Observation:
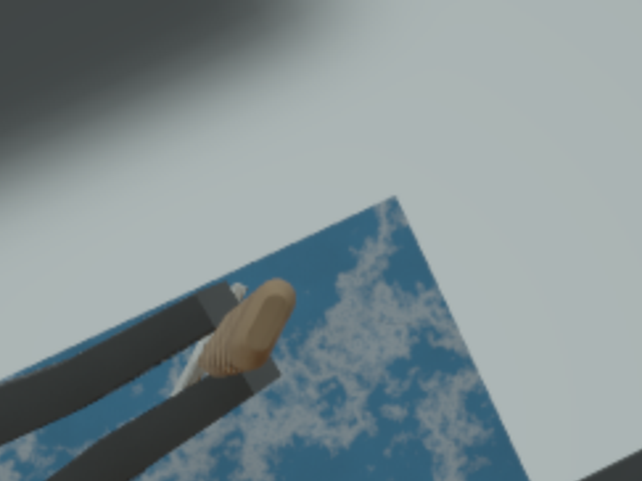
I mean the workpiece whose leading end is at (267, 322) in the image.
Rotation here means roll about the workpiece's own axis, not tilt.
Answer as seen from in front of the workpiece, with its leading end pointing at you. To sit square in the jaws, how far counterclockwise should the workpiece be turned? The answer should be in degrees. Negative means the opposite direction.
-32
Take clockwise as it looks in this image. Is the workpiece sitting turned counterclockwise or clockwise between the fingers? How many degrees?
32° counterclockwise
